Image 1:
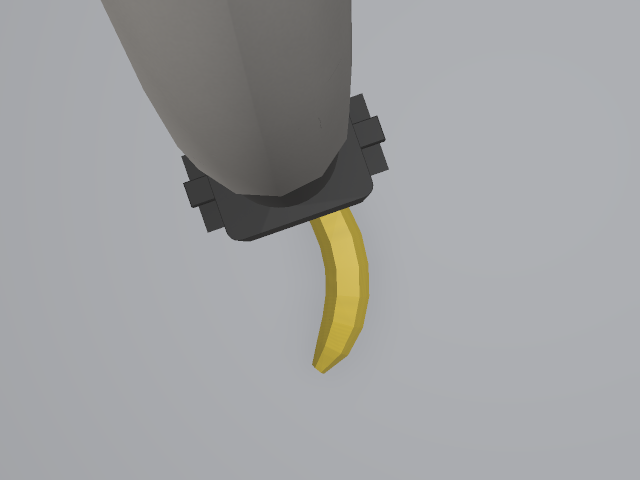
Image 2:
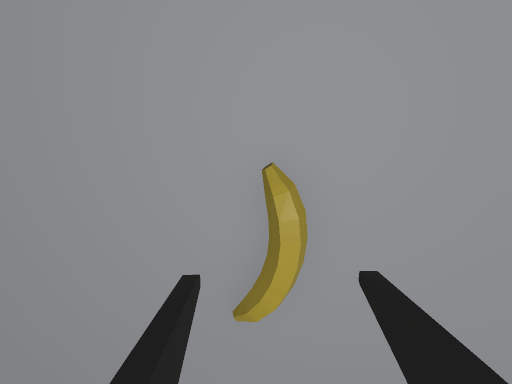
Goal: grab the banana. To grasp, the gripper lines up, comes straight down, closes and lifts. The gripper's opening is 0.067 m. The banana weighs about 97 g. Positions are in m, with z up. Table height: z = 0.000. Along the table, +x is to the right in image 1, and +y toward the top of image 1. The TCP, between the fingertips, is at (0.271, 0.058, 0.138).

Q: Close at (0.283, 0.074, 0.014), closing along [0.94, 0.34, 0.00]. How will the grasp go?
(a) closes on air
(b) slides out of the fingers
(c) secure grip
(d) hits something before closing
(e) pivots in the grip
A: b
